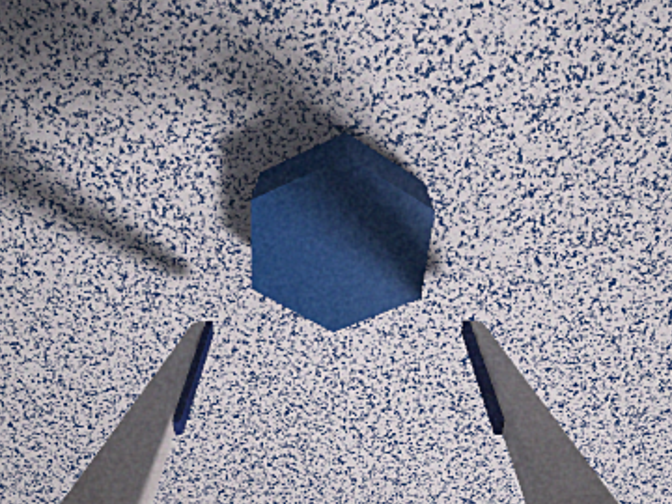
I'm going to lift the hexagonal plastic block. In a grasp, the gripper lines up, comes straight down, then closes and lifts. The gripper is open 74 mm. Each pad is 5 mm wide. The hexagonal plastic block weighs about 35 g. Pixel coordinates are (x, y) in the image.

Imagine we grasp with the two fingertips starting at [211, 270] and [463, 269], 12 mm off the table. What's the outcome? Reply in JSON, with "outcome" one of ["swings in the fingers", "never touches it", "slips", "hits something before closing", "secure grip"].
{"outcome": "secure grip"}
